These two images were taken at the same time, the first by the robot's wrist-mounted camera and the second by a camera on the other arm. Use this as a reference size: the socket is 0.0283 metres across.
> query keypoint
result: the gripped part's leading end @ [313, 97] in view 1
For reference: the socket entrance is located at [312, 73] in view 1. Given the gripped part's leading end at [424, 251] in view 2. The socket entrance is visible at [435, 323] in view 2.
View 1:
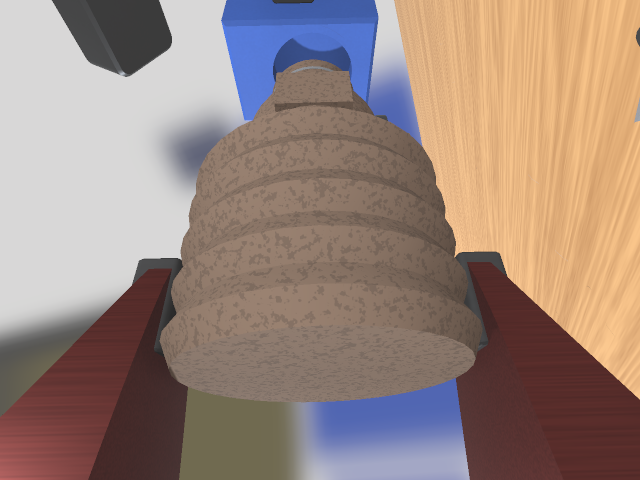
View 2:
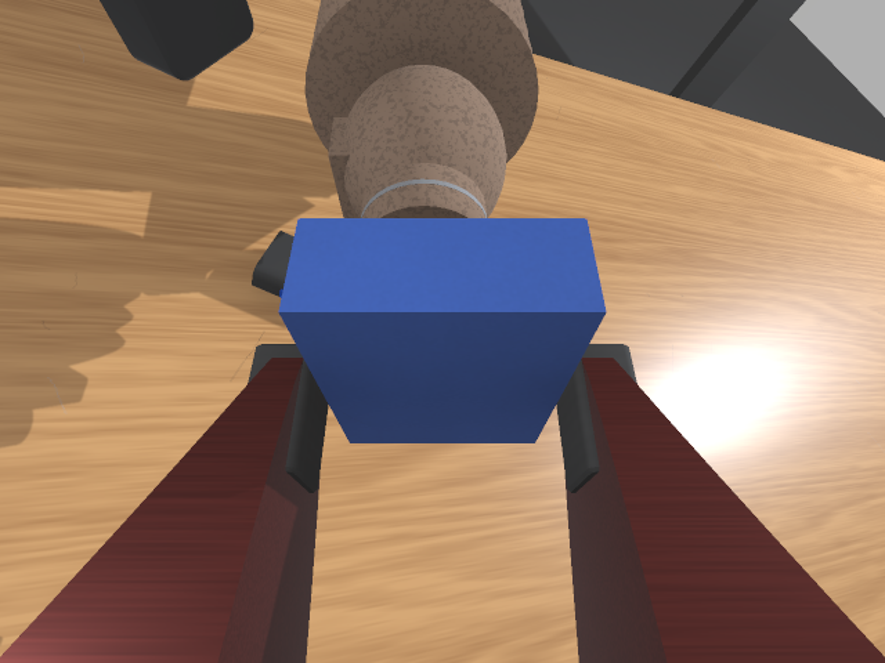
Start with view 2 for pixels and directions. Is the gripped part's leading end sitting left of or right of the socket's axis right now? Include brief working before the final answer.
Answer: Tip at [424, 251], socket at [435, 323]
Gap along the axis ≈ 17.1 mm
Pushed straight in, it lands at [422, 323]
Its miss has a component of 12.6 px left
Scale that way ≈ 5.41 px/mm
Offset = 12.6 / 5.41 = 2.3 mm
Answer: Left
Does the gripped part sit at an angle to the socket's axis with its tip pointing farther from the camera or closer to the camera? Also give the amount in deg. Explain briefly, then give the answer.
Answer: Tip at [424, 251]
50 mm back along its center line: [422, 102]
If it were straight, that would be at [428, 100]
The difference has a component of 1.7 px farther from the camera
At about 3.59 px/mm, that's 1.7 / 3.59 = 0.5 mm
Its tail end leans asin(0.5 / 50) = 1° that way, so its tip points closer to the camera
Answer: 1 degree closer
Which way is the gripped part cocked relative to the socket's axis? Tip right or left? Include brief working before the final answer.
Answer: Tip at [424, 251]
50 mm back along its center line: [422, 102]
If it were straight, that would be at [428, 100]
The difference has a component of 5.4 px left
At about 3.9 px/mm, that's 5.4 / 3.9 = 1.4 mm
Its tail end leans asin(1.4 / 50) = 2° that way, so its tip points right
Answer: Right
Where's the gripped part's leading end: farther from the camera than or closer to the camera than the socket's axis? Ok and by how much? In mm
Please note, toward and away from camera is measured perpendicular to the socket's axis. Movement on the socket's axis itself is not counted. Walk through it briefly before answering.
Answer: View 2: tip at [424, 251], socket at [435, 323]
View 1: tip at [313, 97], socket at [312, 73]
Let g be the gap along the axis, d the offset away from view 2's camera, and s the offset to the right in view 2
s ≈ -2.3 mm
In view 2 it looks 14.6 mm out along the axis: 0.85 g - 0.52 d - 0.01 s = 14.6
In view 1 it looks 0.0 mm across the axis (right is positive): 1.0 d + 0.04 s = 0.0
Solving: g = 17.2 mm, d = 0.1 mm
Answer: 0.1 mm farther
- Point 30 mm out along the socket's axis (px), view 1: [313, 129]
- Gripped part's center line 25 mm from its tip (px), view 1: [315, 149]
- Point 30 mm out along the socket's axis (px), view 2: [436, 205]
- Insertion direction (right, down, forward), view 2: [0.00, 0.86, -0.51]
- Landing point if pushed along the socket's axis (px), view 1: [312, 67]
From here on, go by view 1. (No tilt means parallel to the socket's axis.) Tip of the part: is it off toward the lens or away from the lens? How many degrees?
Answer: Away from the lens, 2°
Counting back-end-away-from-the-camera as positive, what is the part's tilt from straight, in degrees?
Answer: -2 degrees
